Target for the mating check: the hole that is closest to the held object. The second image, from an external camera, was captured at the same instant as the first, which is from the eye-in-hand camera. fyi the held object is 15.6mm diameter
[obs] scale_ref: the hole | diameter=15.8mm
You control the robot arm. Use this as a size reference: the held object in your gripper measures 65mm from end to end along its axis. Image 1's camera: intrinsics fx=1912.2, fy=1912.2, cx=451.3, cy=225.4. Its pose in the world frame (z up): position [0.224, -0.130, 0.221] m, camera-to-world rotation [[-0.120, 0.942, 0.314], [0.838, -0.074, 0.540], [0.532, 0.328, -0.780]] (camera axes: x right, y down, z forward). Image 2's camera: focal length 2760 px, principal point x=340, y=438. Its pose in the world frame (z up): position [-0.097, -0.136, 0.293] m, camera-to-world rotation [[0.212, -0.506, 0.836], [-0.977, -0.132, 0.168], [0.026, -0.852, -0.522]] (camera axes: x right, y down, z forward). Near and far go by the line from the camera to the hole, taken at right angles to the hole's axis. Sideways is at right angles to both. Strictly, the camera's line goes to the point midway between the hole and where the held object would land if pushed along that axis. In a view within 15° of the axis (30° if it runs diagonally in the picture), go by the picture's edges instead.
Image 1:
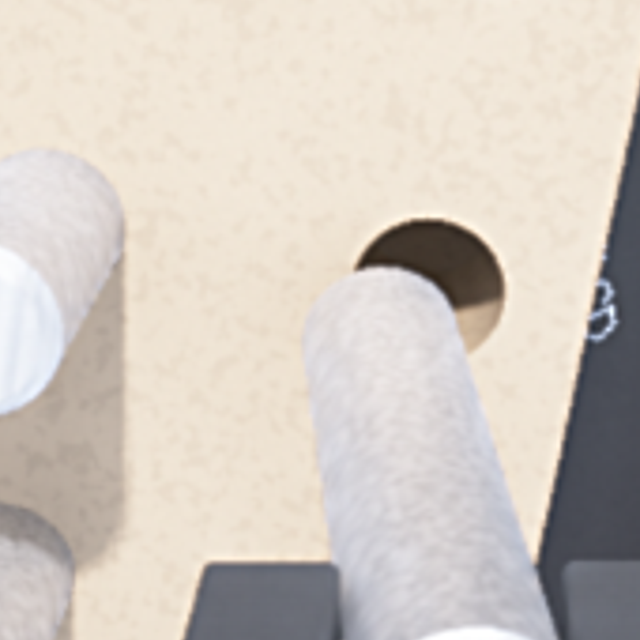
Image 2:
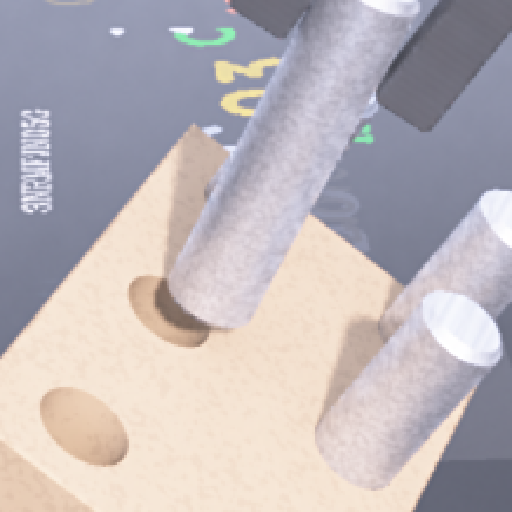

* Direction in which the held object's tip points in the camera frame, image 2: [-0.44, 0.75, 0.50]
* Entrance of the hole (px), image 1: x=428, y=292
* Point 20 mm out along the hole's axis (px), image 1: x=425, y=360
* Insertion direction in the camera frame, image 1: [0.00, -0.28, 0.96]
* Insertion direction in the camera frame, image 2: [-0.54, 0.62, 0.56]
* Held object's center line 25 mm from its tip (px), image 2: x=269, y=185
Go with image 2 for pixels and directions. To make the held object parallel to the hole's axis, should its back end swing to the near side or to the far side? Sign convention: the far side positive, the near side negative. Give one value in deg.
-4.6
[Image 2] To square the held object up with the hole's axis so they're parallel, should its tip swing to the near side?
No
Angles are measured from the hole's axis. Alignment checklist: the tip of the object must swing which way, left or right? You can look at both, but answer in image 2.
left
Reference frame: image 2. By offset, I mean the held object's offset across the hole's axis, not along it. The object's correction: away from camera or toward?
Toward the camera.
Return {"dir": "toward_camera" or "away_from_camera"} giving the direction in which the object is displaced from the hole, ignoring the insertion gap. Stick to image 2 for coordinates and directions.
{"dir": "away_from_camera"}
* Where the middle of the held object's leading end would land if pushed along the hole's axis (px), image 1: x=379, y=324
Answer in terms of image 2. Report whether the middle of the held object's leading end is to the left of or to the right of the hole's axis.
Right
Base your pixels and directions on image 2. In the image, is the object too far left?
No
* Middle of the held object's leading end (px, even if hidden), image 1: x=378, y=333
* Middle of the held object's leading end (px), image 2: x=206, y=304
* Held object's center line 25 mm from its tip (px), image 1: x=405, y=454
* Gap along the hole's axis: 2.7 mm
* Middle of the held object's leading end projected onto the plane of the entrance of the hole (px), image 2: x=198, y=315
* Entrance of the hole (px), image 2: x=169, y=311
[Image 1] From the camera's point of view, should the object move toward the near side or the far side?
Toward the near side.
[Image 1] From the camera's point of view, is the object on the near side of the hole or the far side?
The far side.
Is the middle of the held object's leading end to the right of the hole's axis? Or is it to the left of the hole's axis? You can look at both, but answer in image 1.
Left
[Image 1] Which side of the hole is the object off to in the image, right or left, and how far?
Left, 4.7 mm
